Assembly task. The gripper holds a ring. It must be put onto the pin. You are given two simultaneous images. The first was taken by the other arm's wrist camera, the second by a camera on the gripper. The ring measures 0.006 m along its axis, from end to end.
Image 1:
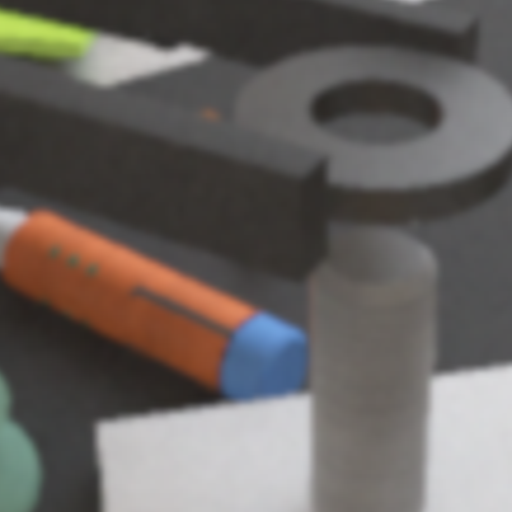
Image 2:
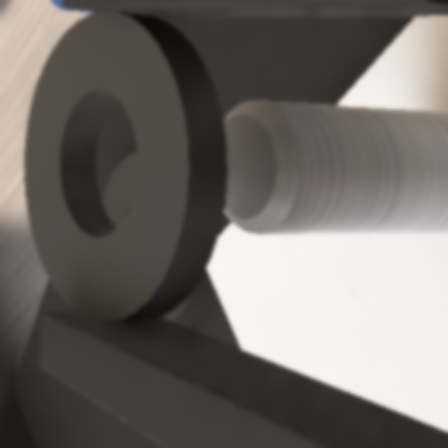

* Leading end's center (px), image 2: [134, 163]
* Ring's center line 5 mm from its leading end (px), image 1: [376, 115]
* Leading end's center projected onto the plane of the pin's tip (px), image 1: [372, 255]
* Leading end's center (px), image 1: [375, 147]
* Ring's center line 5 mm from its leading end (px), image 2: [101, 162]
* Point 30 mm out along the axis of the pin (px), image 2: [49, 161]
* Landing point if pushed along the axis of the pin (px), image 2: [242, 166]
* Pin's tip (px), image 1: [373, 255]
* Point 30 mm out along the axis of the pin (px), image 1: [378, 66]
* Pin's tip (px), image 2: [242, 166]
